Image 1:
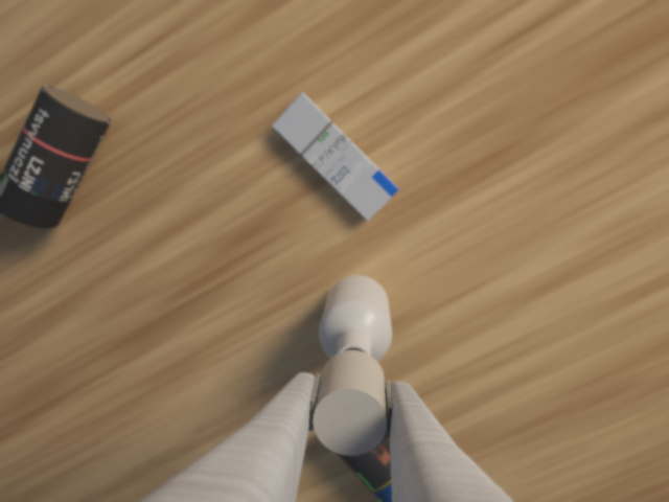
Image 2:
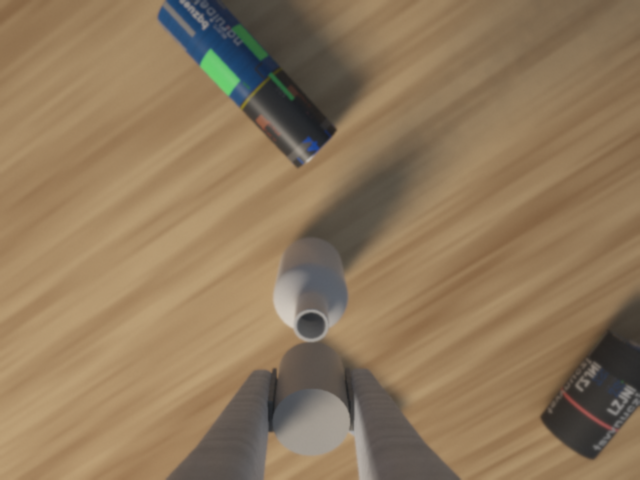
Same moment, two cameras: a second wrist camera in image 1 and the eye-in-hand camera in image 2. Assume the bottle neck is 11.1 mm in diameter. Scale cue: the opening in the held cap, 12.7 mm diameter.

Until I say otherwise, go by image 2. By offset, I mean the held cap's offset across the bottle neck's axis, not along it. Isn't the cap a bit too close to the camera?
No
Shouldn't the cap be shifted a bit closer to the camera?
Yes
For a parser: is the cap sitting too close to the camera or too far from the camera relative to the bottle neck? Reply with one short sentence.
It is too far from the camera.
